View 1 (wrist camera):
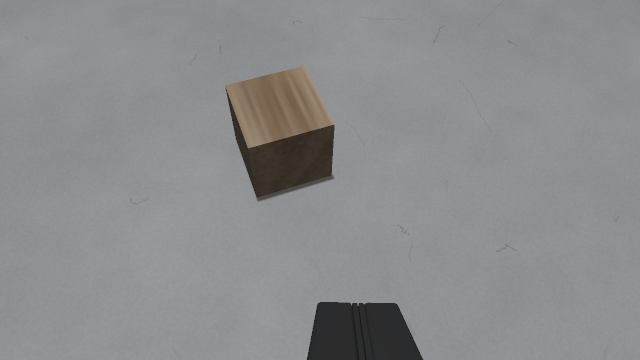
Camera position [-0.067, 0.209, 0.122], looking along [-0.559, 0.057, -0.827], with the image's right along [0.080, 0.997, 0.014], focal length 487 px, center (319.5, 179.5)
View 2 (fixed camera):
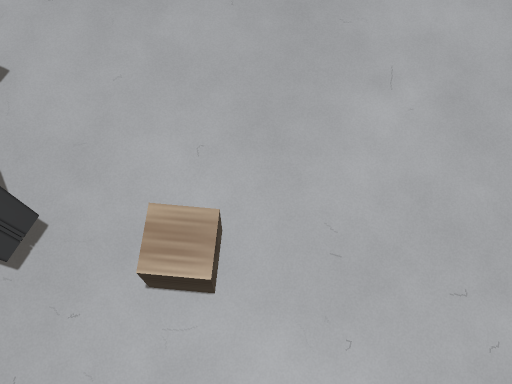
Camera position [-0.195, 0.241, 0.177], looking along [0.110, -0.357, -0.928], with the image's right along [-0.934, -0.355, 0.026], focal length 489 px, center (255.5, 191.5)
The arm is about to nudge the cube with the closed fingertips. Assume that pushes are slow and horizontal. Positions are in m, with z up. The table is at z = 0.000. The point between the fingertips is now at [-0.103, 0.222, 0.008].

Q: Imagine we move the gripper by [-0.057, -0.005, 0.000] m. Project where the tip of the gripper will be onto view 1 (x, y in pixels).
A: [317, 135]

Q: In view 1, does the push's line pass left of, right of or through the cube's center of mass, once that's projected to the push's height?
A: Right of it

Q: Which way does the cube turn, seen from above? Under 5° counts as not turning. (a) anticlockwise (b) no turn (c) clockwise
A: a
